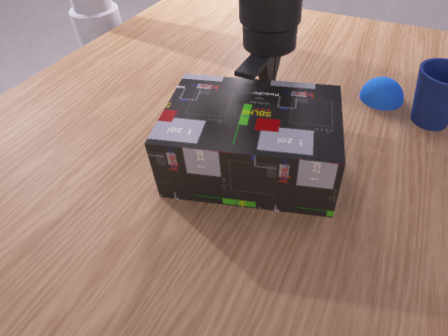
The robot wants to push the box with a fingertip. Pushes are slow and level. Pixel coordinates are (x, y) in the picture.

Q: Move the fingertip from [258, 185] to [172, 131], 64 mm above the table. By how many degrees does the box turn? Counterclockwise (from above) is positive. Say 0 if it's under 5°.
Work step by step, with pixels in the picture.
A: In the picture, it goes mostly left.
The center of mass is at [252, 139]. Projected to the push's height, it's at [252, 118].
The push's line passes below the center of mass.
Pushing left, below the center of mass, turns it clockwise.
Answer: -20
